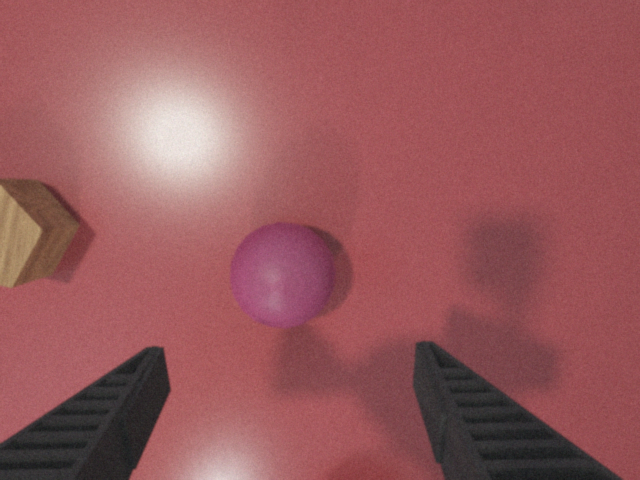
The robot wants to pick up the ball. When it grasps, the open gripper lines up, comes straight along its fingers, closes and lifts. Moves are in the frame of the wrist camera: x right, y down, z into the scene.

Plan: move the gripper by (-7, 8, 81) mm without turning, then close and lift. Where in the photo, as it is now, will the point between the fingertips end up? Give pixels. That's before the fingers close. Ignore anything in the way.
(287, 335)

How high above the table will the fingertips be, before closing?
30 mm

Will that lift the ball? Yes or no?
No

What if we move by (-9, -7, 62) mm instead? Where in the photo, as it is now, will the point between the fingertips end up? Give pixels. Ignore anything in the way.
(281, 313)

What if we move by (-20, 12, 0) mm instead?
(230, 401)

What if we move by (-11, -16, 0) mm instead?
(257, 318)

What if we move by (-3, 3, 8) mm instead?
(282, 368)

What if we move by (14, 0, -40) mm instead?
(337, 413)

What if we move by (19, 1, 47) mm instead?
(341, 338)

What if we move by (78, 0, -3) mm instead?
(532, 368)
